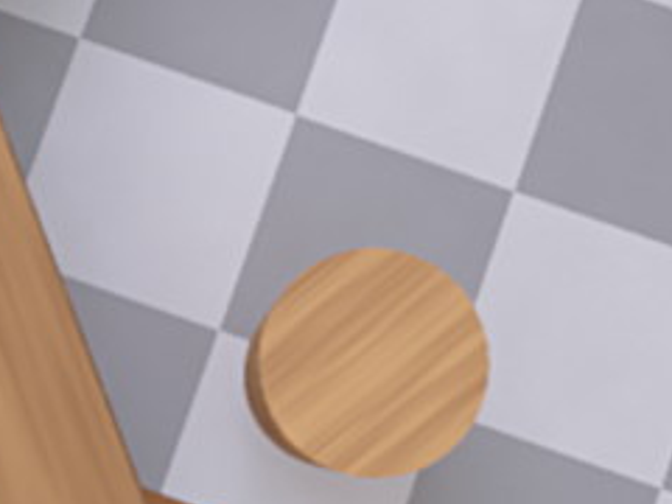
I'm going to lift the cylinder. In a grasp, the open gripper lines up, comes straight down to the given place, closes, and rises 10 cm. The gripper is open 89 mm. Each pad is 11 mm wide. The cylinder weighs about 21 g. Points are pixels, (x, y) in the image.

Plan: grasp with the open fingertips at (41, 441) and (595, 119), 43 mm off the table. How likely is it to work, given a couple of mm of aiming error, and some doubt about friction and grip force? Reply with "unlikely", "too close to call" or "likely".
too close to call
